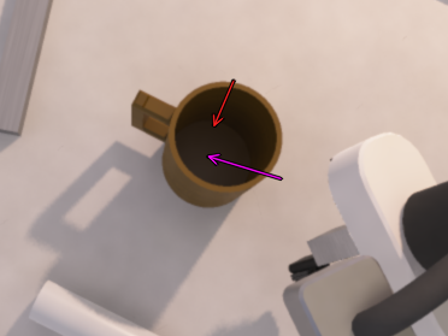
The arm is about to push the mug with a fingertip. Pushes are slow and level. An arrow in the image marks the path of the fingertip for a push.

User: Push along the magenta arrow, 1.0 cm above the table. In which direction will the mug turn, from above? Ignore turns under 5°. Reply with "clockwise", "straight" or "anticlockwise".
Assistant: straight
